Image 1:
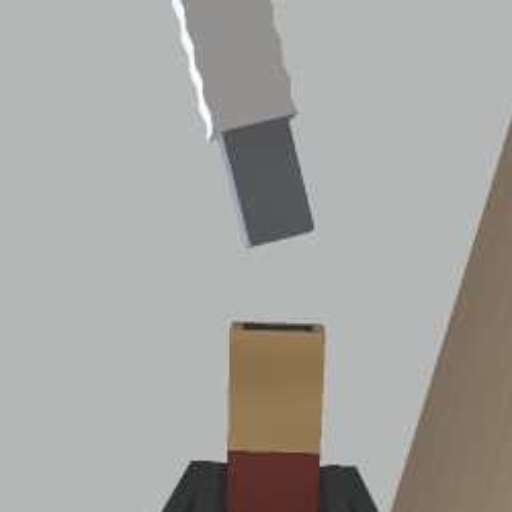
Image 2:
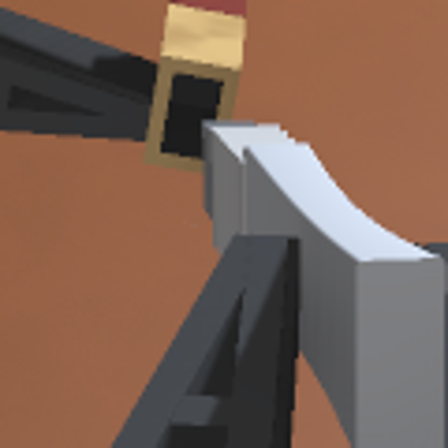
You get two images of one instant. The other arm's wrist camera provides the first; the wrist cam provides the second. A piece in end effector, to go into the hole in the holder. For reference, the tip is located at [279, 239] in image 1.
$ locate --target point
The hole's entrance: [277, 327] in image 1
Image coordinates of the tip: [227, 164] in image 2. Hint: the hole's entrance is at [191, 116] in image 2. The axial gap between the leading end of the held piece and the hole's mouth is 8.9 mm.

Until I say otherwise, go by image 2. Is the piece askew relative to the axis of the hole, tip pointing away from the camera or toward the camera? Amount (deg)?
away, 16 deg
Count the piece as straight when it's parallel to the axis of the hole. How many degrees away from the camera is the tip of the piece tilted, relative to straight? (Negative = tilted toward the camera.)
16°
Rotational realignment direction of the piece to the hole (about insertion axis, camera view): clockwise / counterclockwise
clockwise
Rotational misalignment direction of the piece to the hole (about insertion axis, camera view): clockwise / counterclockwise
counterclockwise
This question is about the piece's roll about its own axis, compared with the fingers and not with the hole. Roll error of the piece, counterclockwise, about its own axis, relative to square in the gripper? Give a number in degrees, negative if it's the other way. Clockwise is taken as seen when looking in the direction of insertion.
3
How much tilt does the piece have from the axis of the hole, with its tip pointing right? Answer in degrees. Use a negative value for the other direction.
-8
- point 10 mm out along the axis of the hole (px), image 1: [280, 231]
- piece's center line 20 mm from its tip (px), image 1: [232, 48]
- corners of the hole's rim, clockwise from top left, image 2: [173, 71], [223, 81], [209, 161], [159, 152]
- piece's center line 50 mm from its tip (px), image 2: [332, 284]
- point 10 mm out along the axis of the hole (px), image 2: [185, 163]
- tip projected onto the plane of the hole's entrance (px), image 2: [230, 123]
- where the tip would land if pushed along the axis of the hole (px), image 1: [277, 322]
